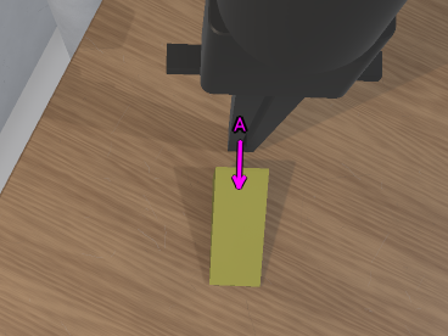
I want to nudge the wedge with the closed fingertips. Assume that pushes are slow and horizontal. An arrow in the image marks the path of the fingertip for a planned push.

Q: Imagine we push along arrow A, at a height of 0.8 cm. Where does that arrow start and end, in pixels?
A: From [240, 141] to [238, 187]

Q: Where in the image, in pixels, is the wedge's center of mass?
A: [237, 214]

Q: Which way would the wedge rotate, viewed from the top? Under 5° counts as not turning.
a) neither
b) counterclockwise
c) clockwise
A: a
